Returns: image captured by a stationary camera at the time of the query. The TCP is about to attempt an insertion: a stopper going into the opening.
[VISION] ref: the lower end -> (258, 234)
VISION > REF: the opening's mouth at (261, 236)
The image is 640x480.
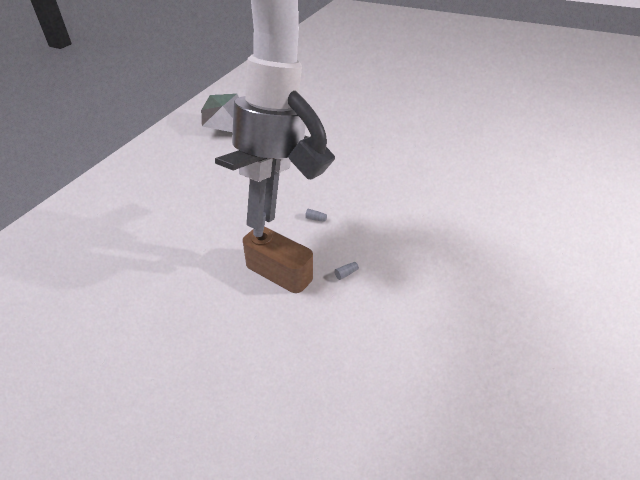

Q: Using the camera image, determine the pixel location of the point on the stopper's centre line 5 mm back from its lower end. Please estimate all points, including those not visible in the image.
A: (258, 230)
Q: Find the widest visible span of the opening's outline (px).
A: 12 px
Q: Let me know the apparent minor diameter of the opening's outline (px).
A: 8 px
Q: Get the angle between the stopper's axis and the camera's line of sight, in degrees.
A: 60°
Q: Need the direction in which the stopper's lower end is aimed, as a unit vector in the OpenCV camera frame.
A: [-0.13, 0.85, 0.51]
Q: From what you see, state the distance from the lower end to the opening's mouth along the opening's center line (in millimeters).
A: 7.0 mm
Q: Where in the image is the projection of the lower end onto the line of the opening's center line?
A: (261, 231)
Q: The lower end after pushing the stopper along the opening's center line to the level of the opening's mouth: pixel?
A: (258, 239)
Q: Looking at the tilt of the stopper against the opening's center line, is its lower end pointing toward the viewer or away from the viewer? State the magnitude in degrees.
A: Unclear from this view: somewhere between 24° toward and 4° away. A closer look or another angle would help.
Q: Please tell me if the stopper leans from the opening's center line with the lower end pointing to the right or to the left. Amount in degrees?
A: Can't tell exactly from this view: somewhere between 29° left and 1° left. A closer look or another angle would help.
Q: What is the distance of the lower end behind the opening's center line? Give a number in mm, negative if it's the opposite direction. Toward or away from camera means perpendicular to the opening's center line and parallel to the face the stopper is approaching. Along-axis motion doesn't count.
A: -4.2
